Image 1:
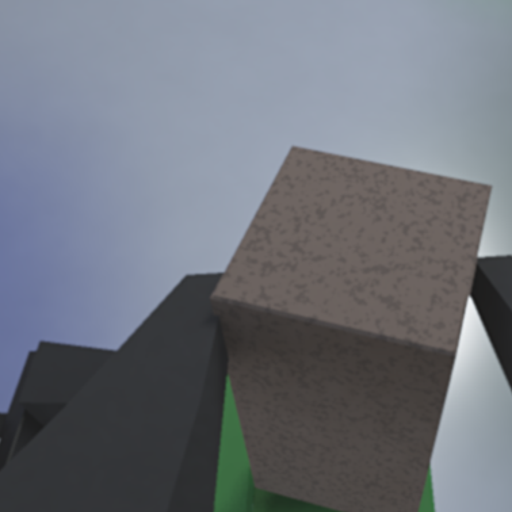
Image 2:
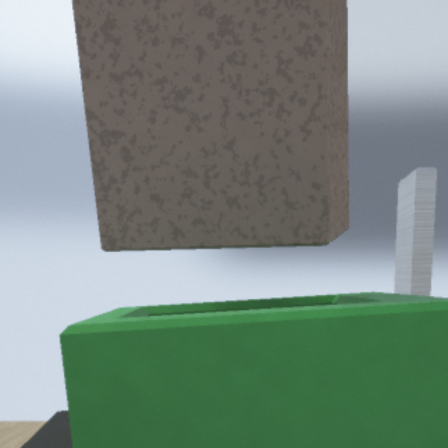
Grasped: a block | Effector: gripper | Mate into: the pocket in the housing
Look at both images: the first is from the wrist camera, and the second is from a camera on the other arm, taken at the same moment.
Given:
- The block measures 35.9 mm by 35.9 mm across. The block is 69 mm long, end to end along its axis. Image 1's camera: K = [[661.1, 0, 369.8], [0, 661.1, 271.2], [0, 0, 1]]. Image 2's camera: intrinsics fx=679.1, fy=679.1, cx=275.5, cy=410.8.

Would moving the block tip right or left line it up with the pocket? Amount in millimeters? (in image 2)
0.5 mm right

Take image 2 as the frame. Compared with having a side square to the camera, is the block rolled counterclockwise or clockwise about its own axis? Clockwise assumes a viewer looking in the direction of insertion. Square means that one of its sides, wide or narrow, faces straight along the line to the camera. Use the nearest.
Clockwise

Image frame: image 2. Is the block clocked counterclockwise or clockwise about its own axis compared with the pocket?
Clockwise

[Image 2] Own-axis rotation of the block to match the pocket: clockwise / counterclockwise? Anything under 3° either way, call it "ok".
Counterclockwise

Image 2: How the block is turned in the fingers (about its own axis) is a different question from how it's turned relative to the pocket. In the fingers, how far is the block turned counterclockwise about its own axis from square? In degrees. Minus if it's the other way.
-21

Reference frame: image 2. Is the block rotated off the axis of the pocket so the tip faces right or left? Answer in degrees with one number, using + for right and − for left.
-1

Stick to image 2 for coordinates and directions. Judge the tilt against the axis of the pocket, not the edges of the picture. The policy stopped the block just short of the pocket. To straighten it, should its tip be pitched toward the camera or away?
Its tip should be pitched toward the camera.

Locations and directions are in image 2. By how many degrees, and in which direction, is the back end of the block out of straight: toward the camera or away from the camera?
7°, toward the camera

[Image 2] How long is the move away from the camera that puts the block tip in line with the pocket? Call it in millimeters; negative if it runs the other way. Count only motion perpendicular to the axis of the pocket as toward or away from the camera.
-4.2
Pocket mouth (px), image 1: [331, 457]
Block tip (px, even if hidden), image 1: [355, 436]
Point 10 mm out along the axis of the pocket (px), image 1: [336, 439]
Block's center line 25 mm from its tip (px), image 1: [357, 381]
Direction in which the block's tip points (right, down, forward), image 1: [-0.04, 0.65, 0.76]
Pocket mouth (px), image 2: [246, 304]
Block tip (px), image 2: [239, 239]
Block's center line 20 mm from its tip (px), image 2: [232, 117]
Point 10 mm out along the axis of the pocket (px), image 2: [242, 245]
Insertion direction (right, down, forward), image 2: [0.06, 0.98, 0.20]
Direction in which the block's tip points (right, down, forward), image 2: [0.04, 0.95, 0.31]
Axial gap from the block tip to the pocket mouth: 11.1 mm
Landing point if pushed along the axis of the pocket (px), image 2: [243, 303]
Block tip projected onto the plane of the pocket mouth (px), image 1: [348, 457]

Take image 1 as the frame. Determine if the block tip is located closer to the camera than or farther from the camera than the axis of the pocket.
Farther

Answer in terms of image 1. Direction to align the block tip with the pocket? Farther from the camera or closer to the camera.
Closer

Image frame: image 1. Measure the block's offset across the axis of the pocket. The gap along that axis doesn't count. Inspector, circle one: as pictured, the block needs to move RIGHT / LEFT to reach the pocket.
Left

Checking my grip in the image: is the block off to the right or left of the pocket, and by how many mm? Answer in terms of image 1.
Right, 4.0 mm

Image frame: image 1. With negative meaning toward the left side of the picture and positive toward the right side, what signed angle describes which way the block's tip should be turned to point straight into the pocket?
-7°

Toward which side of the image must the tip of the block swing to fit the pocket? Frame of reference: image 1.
Left
